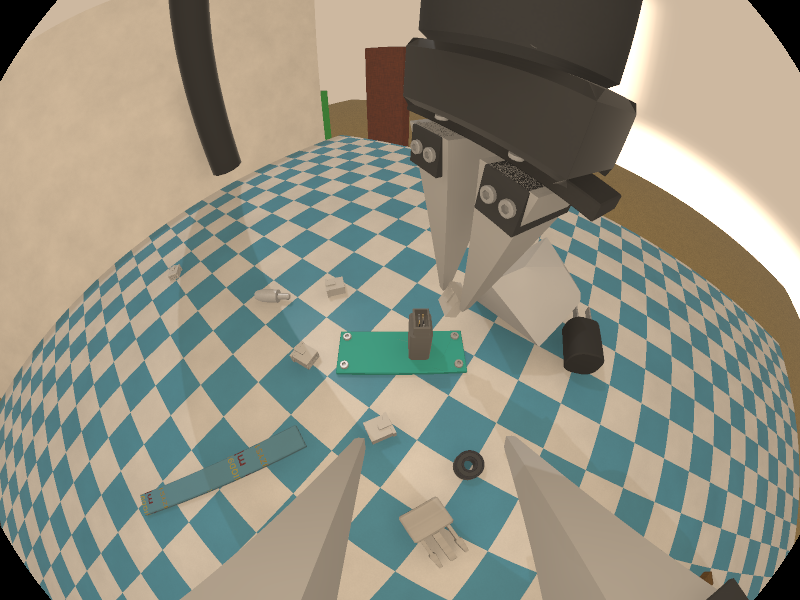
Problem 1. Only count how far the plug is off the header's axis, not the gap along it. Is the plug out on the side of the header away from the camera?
Yes
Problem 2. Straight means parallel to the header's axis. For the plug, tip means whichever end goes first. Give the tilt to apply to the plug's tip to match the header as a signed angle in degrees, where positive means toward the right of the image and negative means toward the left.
+20.7°
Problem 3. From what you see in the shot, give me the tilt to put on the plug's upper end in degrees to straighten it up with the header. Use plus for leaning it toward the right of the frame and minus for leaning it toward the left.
-20.7°
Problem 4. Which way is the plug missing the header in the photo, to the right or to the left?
It's missing it to the right.
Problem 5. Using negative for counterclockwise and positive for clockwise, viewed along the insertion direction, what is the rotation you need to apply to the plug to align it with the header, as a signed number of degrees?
+12.1°
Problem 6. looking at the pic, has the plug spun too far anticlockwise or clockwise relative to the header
anticlockwise
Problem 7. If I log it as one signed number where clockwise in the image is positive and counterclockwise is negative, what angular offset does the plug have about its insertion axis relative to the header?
-12.1°
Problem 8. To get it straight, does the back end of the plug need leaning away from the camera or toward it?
Toward the camera
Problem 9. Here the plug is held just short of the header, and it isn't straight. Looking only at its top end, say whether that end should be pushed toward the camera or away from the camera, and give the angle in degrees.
Toward the camera, 8.1°
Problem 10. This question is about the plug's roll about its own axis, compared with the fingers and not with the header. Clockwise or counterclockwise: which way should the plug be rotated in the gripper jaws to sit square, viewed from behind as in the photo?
Counterclockwise
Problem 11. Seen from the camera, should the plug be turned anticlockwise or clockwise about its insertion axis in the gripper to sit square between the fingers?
Anticlockwise
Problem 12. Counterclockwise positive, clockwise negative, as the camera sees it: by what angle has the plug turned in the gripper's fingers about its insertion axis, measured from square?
-20.3°
